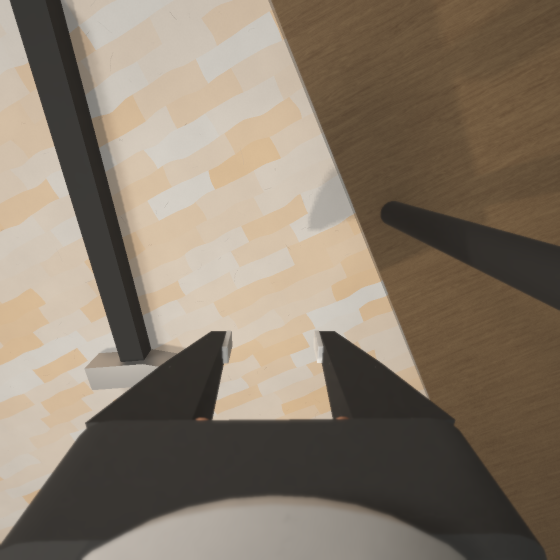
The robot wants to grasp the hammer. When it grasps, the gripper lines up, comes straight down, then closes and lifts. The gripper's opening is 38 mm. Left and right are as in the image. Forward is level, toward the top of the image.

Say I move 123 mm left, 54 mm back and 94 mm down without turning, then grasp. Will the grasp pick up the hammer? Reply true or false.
true

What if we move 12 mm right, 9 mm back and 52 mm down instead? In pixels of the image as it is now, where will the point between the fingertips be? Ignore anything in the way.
(291, 306)

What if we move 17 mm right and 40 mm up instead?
(323, 398)

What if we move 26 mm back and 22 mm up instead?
(273, 418)
